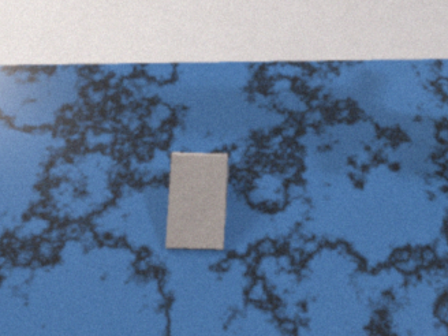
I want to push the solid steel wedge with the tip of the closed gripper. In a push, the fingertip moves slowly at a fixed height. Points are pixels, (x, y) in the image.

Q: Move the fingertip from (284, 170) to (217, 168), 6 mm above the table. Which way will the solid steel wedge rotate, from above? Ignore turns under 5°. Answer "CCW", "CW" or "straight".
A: CCW
